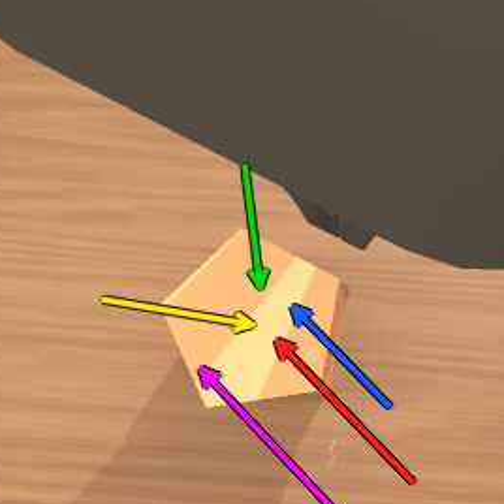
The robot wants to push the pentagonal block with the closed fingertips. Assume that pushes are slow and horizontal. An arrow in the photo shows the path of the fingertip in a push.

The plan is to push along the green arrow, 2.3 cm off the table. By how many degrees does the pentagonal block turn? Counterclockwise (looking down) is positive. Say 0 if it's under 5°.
0
